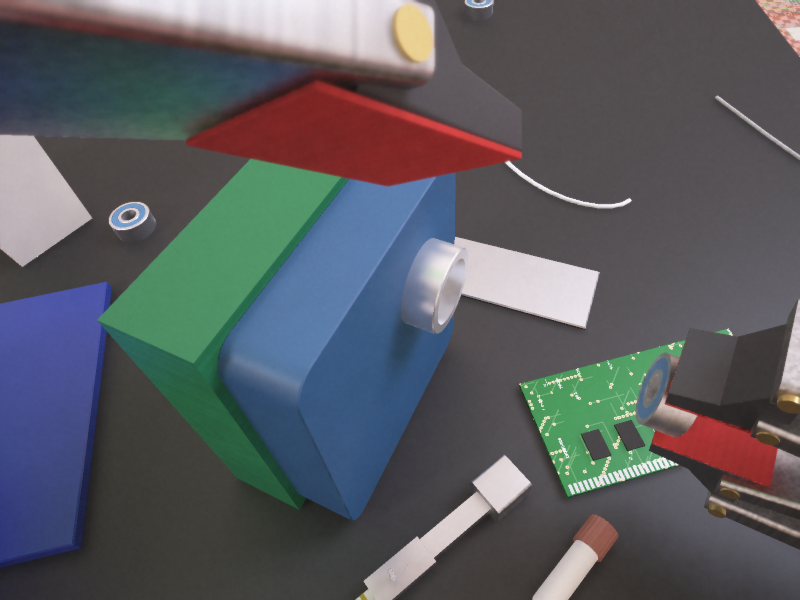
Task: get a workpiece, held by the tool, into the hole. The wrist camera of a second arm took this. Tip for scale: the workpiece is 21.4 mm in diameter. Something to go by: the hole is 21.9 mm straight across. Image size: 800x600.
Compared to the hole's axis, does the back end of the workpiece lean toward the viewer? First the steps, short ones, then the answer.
If it were straight, the workpiece would be seen about 97° from end-on
It's seen about 107° from end-on
Its back end leans 107 - 97 = 10° away from the viewer, so its leading end points toward the viewer
So: no
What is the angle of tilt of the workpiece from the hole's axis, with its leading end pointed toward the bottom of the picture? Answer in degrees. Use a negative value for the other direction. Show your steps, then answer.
Leading end at [652, 388]
10 mm back along its center line: [688, 401]
If it were straight, that would be at [690, 401]
The difference has a component of 0.9 px toward the bottom of the picture
At about 3.62 px/mm, that's 0.9 / 3.62 = 0.2 mm
Its back end leans asin(0.2 / 10) = 1° that way, so its leading end points toward the top of the picture
So: -1
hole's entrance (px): [451, 291]
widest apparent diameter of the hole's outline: 69 px
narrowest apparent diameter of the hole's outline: 16 px
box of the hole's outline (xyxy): [437, 258, 465, 324]
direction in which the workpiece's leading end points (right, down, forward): [-0.93, -0.35, 0.14]
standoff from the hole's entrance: 63.6 mm
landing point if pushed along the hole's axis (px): [443, 314]
